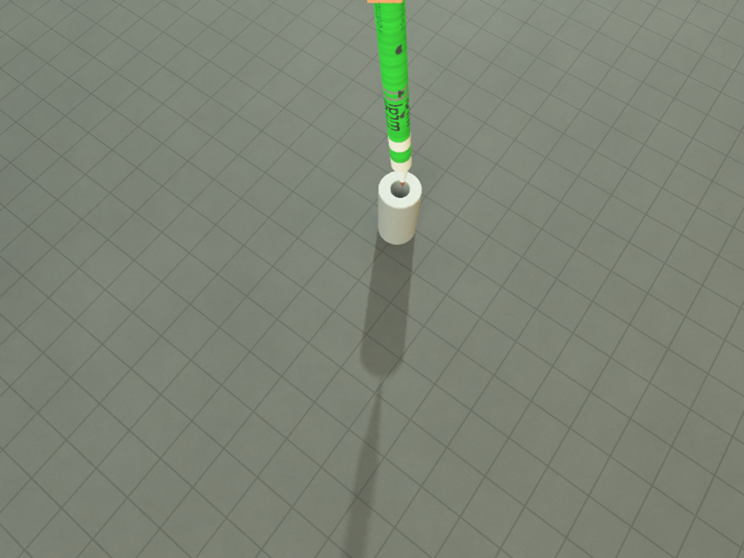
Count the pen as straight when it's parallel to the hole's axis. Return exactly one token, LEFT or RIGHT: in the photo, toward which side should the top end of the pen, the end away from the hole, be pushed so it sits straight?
RIGHT

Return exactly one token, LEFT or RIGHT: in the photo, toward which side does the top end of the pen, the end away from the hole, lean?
LEFT

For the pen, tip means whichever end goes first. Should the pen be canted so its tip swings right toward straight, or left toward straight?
Left

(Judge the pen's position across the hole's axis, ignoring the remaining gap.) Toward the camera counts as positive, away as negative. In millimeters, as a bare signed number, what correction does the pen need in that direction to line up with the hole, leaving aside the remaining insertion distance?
-1.0

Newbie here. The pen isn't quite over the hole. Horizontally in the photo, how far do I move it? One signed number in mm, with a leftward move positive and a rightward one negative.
+1.0 mm

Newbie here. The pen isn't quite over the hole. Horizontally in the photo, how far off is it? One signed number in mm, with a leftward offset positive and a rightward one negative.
-1.0 mm

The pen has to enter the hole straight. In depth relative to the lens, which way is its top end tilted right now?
Toward the lens

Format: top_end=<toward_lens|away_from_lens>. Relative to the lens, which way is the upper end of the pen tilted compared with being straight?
top_end=toward_lens

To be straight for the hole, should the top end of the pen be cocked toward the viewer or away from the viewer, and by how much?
Away from the viewer, 2°
